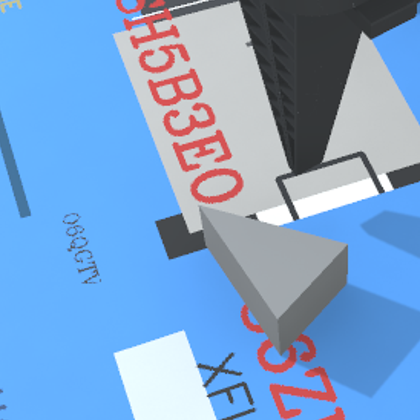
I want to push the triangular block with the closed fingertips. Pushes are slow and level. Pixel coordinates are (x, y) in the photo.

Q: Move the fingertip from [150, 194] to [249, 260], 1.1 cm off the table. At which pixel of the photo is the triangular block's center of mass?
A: [275, 274]

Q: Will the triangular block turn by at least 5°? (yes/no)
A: no
